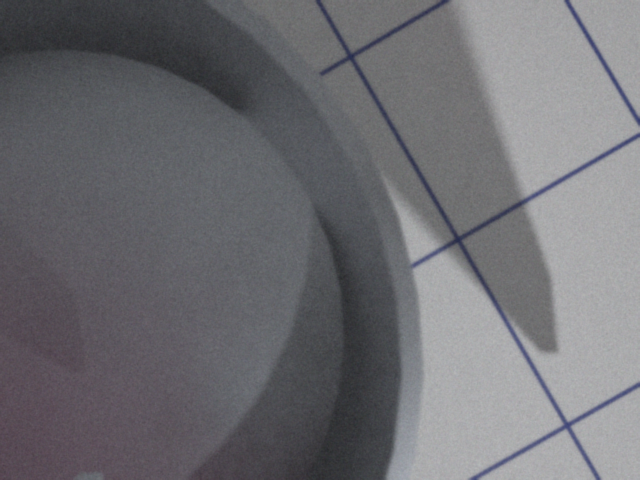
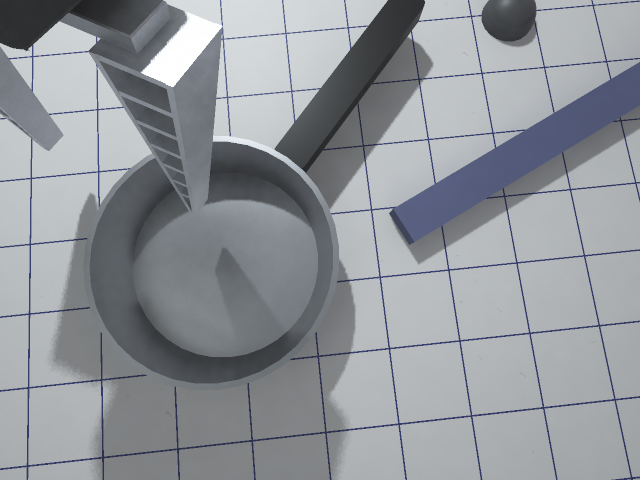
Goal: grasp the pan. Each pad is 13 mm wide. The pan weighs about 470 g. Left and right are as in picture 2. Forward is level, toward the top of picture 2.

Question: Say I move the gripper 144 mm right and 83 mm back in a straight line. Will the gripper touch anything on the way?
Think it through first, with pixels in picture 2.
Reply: Path of the gripper's tip: (125, 173) to (366, 312)
Height above the table: 35 mm to 35 mm
After 48 mm, a finger hits the pan at (117, 184).
Answer: Yes
